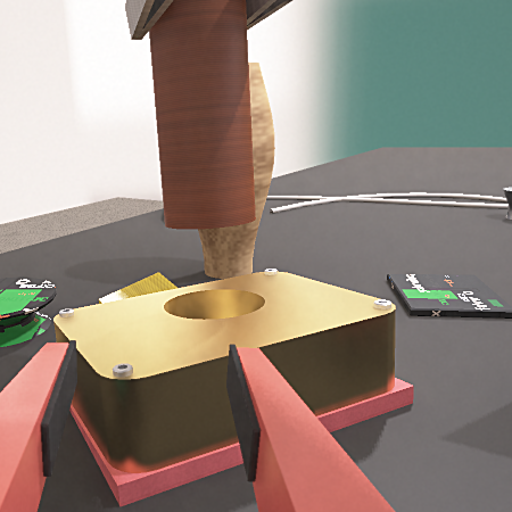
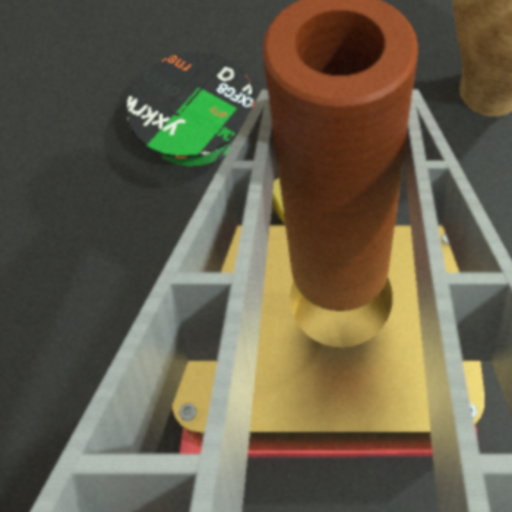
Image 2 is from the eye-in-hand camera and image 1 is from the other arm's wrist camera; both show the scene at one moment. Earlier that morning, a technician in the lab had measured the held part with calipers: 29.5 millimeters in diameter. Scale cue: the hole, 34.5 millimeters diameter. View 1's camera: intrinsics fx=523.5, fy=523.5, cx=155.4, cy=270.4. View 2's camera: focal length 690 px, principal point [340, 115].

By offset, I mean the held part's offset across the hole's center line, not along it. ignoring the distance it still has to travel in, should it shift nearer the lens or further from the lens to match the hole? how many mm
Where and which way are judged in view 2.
further from the lens, 1.8 mm
